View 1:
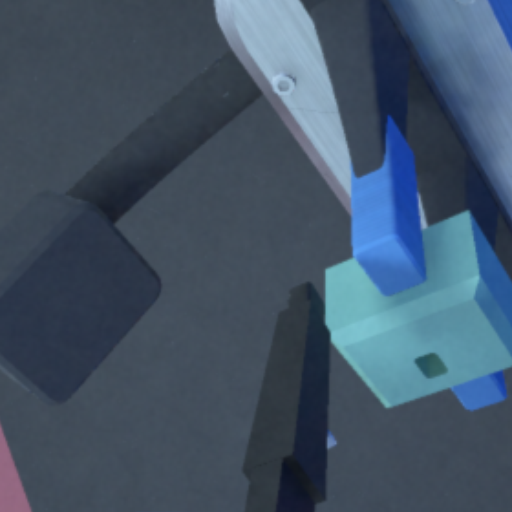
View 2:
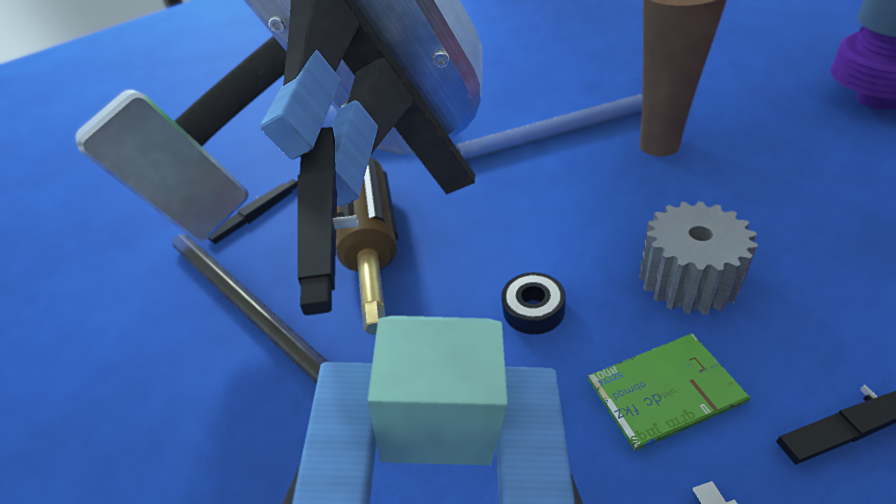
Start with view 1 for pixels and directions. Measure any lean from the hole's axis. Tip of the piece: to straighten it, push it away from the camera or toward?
Toward
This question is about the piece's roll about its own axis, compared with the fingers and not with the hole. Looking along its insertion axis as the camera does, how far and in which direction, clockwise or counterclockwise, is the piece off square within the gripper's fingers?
It's 30° counterclockwise off square in the fingers.
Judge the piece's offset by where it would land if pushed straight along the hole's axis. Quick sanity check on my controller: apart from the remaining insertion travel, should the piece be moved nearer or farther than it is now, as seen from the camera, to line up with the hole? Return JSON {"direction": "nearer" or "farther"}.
{"direction": "farther"}
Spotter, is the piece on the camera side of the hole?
Yes
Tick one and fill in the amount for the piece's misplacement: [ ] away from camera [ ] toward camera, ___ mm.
Toward camera, 17.8 mm
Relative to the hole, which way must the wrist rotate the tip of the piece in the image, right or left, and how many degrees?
Left, 2 degrees
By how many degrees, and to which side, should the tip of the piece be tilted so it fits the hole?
2° to the left
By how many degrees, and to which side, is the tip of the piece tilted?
2° to the right
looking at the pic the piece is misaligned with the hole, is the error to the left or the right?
to the left
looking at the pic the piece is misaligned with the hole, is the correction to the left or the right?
to the right
